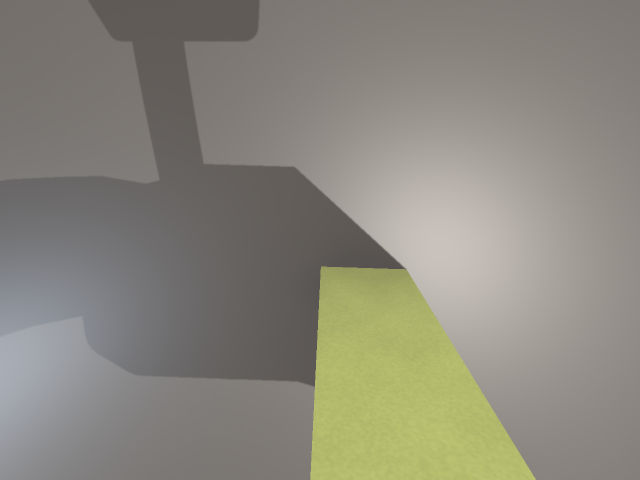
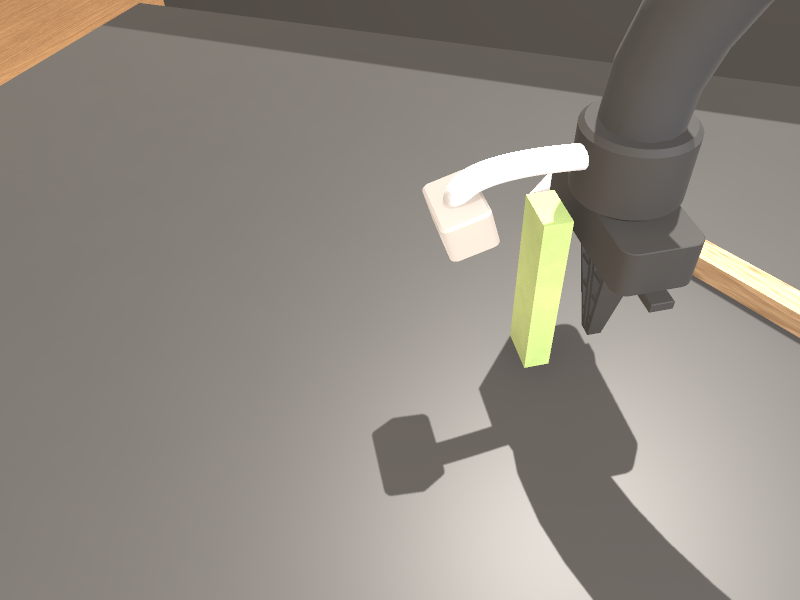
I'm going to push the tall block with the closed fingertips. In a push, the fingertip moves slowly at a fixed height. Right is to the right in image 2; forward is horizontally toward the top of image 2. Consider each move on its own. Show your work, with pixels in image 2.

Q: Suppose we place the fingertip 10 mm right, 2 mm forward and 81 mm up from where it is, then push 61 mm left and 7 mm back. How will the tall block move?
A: Center of mass: (538, 285)
Path: (630, 231) to (528, 243)
The push is 96 mm up, and the edge of the base is 9 mm past the center of mass.
Tipping takes table friction over about 0.1, and most tables have more.
Answer: It starts to tip over.

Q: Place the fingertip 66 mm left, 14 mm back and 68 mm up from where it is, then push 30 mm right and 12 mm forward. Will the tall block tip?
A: Center of mass: (538, 285)
Path: (501, 271) to (548, 255)
The push is 83 mm up, and the edge of the base is 9 mm past the center of mass.
Tipping takes table friction over about 0.1, and most tables have more.
Answer: Yes
